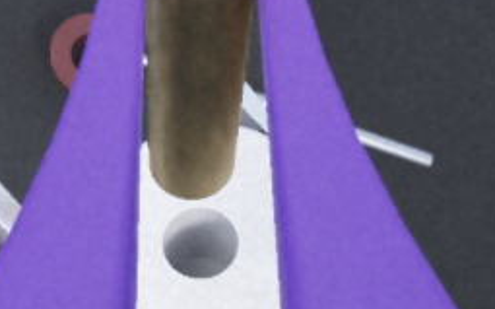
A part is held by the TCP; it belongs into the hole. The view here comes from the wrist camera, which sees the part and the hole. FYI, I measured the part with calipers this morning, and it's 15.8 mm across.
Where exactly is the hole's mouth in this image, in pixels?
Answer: (200, 242)
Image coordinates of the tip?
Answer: (191, 163)
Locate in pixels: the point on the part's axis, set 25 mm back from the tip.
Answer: (194, 94)
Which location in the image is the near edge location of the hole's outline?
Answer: (200, 279)
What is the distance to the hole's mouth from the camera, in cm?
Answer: 25.7 cm
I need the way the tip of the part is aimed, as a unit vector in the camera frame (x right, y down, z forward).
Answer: [-0.05, 0.52, 0.85]
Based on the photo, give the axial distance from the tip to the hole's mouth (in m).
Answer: 0.0376
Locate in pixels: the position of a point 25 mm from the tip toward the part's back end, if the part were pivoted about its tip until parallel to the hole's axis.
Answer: (190, 96)
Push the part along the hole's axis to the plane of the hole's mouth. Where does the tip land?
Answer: (192, 242)
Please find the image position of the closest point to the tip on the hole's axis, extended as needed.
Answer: (200, 163)
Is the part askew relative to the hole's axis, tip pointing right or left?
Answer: left
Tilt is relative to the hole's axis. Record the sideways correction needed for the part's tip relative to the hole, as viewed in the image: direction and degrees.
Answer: Right, 2°
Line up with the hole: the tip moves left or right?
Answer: right
